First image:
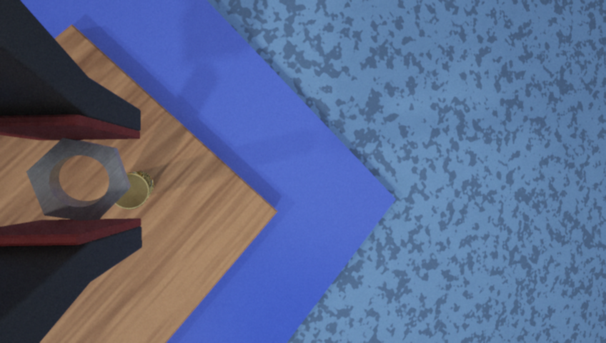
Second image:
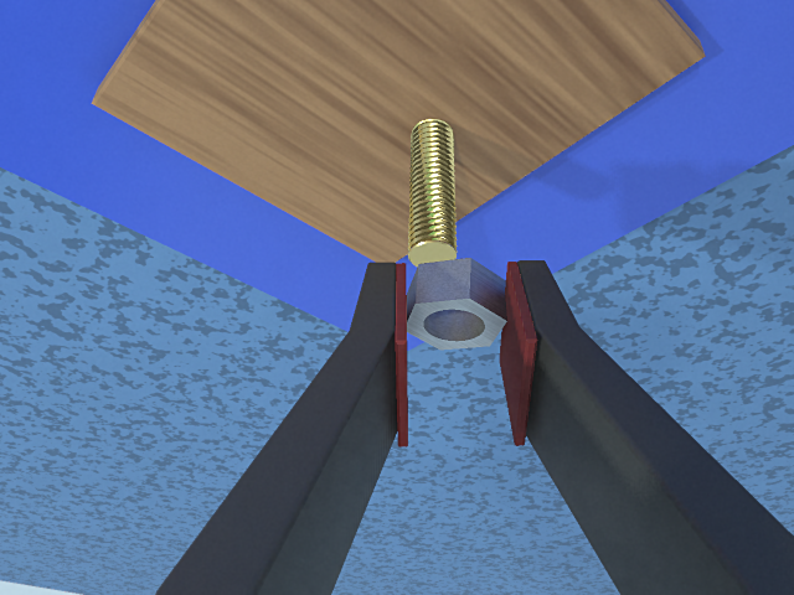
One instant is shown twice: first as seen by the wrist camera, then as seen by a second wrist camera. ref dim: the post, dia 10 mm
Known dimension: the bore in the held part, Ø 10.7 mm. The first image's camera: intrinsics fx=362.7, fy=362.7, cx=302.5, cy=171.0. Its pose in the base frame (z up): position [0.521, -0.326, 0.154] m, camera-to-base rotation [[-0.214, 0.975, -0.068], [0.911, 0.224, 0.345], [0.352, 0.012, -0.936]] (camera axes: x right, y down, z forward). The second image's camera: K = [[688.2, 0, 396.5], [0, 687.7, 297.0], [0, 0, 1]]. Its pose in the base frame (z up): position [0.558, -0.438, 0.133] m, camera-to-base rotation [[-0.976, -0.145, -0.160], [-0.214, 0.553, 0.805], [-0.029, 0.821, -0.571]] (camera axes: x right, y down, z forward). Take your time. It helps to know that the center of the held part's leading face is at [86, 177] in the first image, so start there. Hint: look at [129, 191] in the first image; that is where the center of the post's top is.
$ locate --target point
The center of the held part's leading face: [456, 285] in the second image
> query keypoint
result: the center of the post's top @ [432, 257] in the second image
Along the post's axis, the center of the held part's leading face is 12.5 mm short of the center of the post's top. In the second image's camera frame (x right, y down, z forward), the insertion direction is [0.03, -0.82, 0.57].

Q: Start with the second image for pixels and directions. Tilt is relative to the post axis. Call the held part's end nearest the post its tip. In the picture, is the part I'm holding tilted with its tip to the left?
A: No
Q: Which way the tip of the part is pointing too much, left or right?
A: It points too much to the right.
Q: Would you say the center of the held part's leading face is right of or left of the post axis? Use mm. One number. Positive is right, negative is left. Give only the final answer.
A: 4.4
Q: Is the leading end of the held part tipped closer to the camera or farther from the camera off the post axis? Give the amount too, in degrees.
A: Closer, 2°
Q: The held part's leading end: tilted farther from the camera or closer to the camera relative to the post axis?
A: Closer
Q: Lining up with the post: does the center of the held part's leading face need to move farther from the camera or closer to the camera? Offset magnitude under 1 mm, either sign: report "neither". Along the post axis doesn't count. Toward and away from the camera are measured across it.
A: Farther
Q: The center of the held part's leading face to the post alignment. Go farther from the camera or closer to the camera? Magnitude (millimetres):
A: Farther, 7.5 mm
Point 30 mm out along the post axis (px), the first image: [114, 201]
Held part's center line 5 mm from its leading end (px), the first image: [82, 179]
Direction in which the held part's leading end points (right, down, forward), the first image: [-0.38, -0.07, 0.92]
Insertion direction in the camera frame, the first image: [-0.35, -0.01, 0.94]
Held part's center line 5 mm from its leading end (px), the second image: [454, 308]
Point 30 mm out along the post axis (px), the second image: [432, 392]
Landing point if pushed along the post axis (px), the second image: [454, 232]
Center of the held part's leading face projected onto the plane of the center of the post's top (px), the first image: [96, 176]
